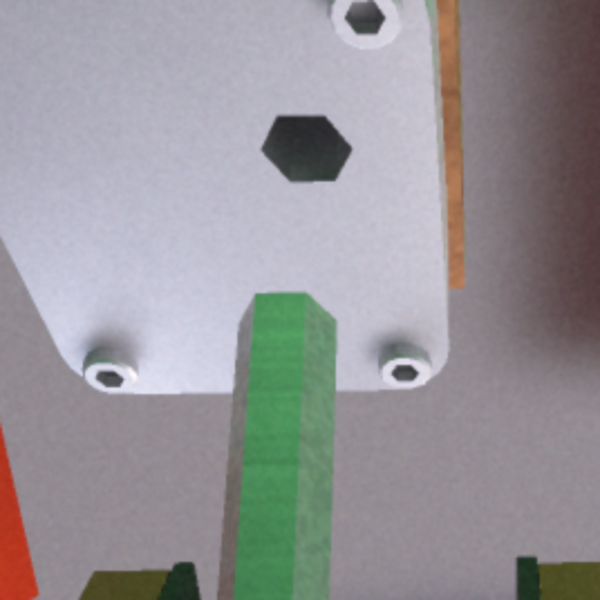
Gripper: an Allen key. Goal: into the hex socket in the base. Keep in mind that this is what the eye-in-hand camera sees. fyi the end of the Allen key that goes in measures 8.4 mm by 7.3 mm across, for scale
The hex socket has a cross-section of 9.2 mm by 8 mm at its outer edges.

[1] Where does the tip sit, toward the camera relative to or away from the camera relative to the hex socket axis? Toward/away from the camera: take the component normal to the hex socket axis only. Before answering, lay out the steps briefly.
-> Tip at (288, 317), hex socket at (306, 149)
Gap along the axis ≈ 25.5 mm
Pushed straight in, it lands at (305, 114)
Its miss has a component of 34.5 px toward the camera
Scale that way ≈ 8.5 px/mm
Offset = 34.5 / 8.5 = 4.1 mm
Final answer: Toward
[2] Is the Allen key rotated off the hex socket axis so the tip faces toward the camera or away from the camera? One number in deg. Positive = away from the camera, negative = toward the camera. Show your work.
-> Tip at (288, 317)
20 mm back along its center line: (277, 518)
If it were straight, that would be at (271, 515)
The difference has a component of 2.2 px away from the camera
At about 6.92 px/mm, that's 2.2 / 6.92 = 0.3 mm
Its tail end leans asin(0.3 / 20) = 1° that way, so its tip points toward the camera
Final answer: -1
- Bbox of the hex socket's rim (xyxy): [262, 114, 351, 182]
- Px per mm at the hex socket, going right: 10.3
